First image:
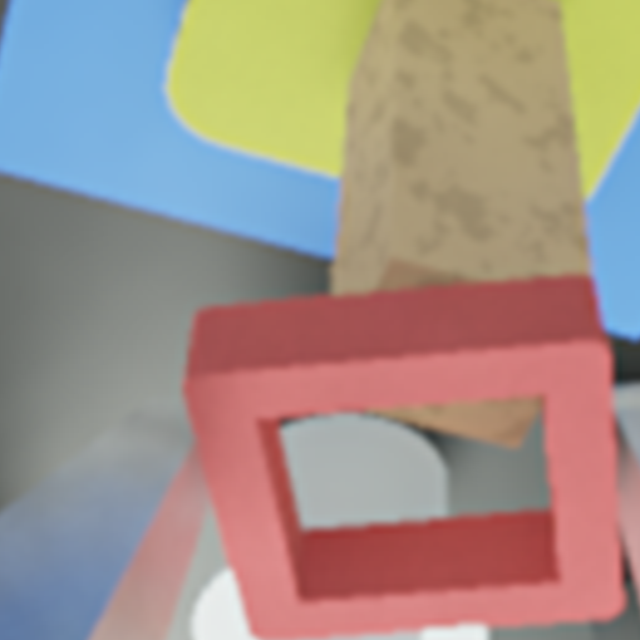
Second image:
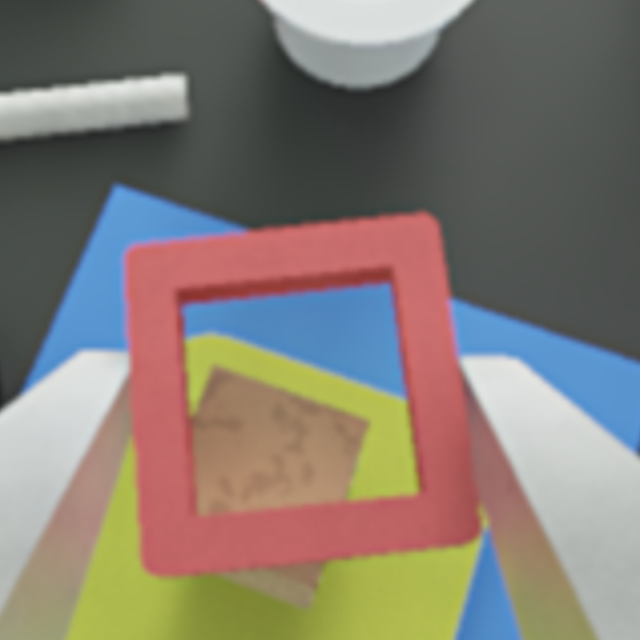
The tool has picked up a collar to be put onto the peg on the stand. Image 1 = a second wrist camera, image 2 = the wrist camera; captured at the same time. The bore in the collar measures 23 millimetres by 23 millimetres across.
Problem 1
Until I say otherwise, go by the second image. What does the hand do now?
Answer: Swing the collar's tail end 3° up in the image, pivoting on its leading end. Twist it 25° clockwise, as seen from its tail end. Shift the collar 3.8 mm left and 7.4 mm down in the image. Then push it straight on.
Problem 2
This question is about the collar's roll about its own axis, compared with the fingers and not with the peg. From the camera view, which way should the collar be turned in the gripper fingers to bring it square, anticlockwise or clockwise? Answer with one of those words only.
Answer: clockwise
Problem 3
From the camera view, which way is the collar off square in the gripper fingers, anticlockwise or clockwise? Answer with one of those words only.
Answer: anticlockwise
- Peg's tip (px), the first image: (457, 357)
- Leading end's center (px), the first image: (413, 430)
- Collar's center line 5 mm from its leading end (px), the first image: (414, 474)
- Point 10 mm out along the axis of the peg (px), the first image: (458, 449)
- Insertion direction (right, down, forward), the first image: [0.02, -0.60, 0.80]
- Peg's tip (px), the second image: (262, 472)
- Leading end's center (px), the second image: (297, 399)
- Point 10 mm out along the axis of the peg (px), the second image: (259, 457)
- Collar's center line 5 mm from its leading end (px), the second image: (296, 391)
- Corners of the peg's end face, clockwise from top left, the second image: (212, 363), (370, 419), (315, 589), (149, 526)
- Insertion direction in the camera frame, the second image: [0.01, 0.41, 0.91]
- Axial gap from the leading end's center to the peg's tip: 1.7 mm
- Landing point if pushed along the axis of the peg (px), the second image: (297, 402)
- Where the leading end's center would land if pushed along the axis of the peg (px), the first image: (413, 415)
